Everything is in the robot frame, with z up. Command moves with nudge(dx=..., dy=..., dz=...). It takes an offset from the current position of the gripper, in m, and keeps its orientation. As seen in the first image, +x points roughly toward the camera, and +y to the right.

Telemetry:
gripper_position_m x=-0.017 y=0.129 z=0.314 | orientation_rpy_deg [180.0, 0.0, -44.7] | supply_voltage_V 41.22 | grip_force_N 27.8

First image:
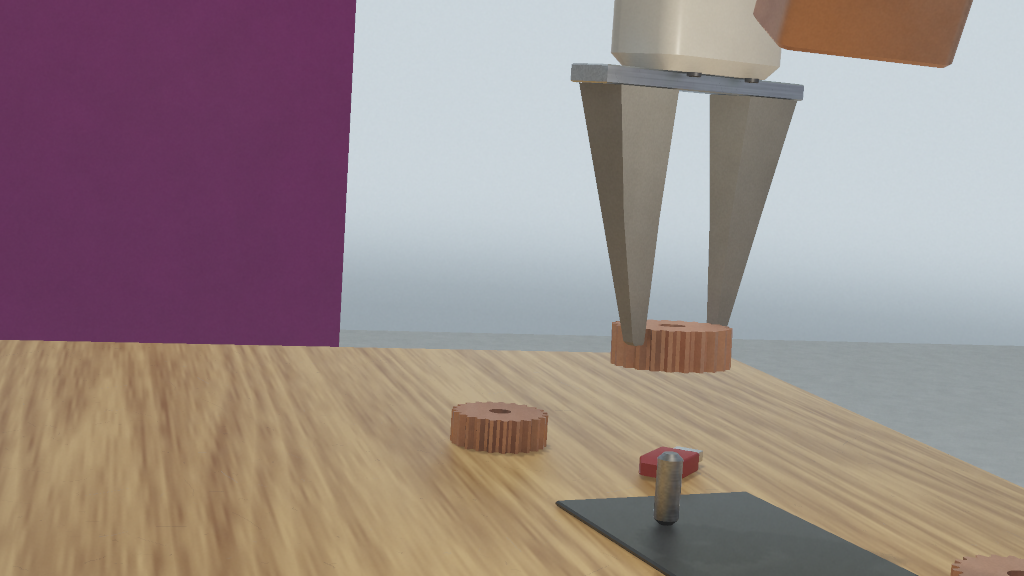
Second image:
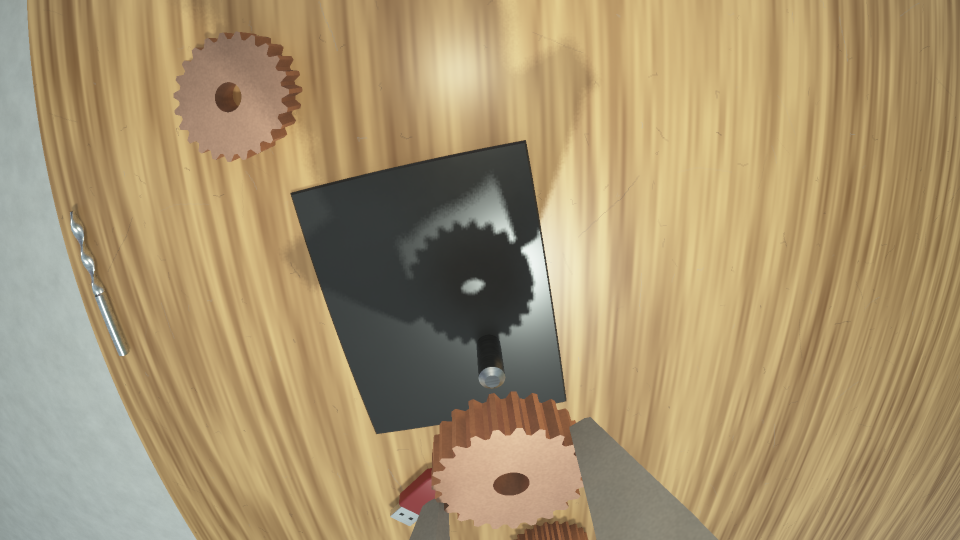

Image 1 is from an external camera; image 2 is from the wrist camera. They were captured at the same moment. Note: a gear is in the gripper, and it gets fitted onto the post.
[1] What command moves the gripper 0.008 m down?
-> nudge(dx=0.000, dy=0.000, dz=-0.008)
